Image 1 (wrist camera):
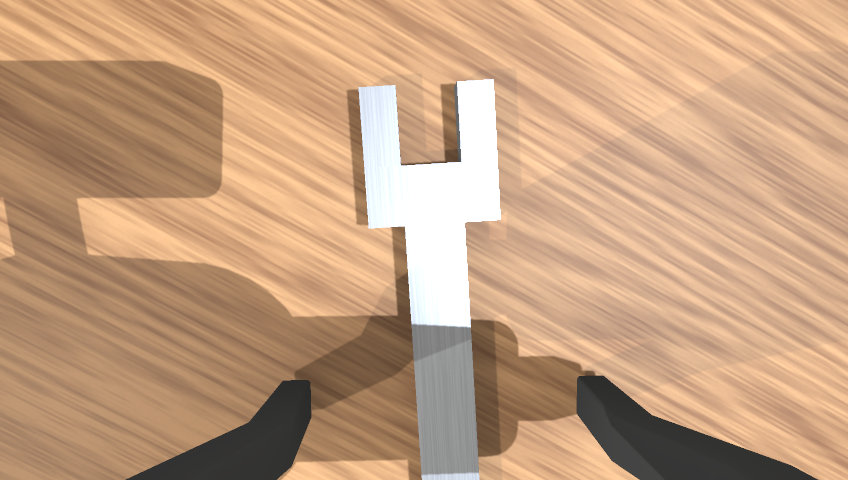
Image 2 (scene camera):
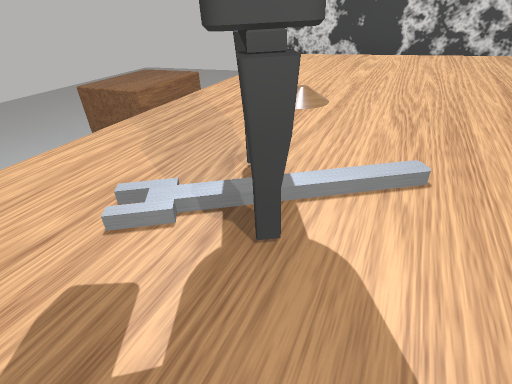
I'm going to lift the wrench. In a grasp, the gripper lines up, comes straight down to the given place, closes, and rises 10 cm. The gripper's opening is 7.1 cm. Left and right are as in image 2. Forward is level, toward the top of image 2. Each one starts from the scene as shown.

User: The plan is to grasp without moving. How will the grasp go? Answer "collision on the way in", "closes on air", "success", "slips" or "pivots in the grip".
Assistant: success

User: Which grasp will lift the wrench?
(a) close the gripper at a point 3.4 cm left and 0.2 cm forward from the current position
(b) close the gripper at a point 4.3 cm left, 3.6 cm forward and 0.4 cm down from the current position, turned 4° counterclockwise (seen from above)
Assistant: (a)

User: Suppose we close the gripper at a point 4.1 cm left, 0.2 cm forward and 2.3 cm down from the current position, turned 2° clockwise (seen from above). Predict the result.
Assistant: A finger hits the table on the way in.

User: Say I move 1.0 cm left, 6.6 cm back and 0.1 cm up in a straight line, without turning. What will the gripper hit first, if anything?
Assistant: The wrench

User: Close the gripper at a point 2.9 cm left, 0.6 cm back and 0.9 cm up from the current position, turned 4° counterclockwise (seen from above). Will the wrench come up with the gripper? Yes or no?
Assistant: No

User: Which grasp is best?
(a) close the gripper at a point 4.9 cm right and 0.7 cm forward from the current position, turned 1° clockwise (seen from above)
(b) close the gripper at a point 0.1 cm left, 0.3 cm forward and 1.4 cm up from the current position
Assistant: (a)

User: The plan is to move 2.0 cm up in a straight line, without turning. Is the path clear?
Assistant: Yes.

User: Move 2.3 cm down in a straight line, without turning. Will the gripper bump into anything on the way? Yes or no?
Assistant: Yes
